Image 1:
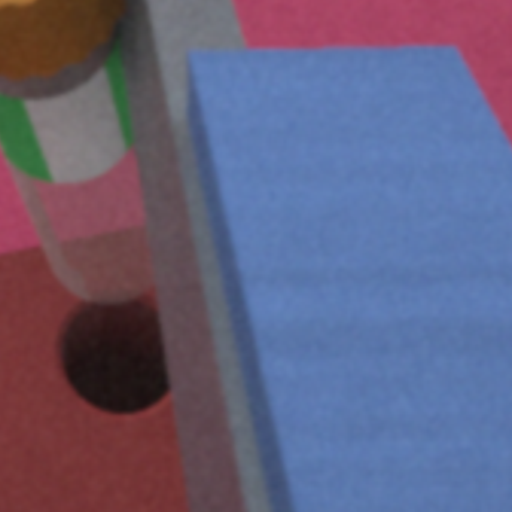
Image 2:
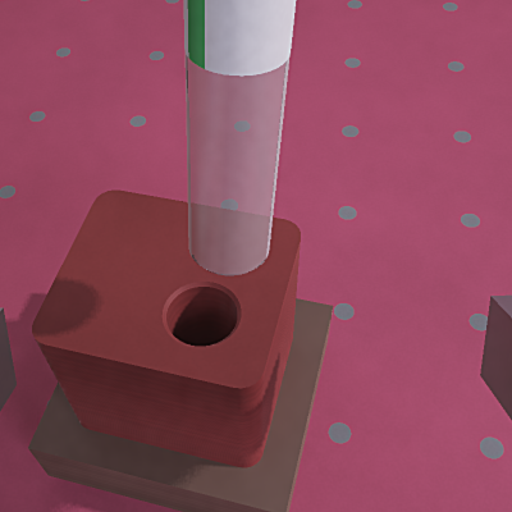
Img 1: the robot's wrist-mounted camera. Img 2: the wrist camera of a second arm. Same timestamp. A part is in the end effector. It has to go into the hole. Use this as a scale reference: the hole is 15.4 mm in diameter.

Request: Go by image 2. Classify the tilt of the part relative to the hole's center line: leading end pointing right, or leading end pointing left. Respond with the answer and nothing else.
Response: left
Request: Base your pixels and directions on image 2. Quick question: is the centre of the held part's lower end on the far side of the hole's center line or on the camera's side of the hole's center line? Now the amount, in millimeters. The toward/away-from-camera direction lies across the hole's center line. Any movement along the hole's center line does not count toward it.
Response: 1.6 mm to the camera's side
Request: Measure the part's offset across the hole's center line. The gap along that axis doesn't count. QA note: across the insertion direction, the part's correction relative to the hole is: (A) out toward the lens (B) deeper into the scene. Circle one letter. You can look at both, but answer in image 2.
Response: B
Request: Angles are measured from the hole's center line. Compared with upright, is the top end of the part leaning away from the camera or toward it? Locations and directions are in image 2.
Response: away
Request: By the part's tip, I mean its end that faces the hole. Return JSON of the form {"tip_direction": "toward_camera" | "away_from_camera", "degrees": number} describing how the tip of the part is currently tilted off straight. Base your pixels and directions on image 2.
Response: {"tip_direction": "toward_camera", "degrees": 7}
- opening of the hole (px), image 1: (120, 352)
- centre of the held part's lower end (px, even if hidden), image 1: (109, 245)
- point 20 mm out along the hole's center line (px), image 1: (128, 305)
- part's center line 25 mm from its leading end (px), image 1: (83, 166)
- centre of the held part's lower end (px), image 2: (228, 249)
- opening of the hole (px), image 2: (201, 313)
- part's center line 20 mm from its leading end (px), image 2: (232, 159)
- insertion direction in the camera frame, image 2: [0.05, 0.54, 0.84]
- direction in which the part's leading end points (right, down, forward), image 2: [-0.02, 0.65, 0.76]
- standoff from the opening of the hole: 22.6 mm
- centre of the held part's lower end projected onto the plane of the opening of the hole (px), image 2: (232, 316)
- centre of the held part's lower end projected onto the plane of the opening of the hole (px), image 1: (102, 304)
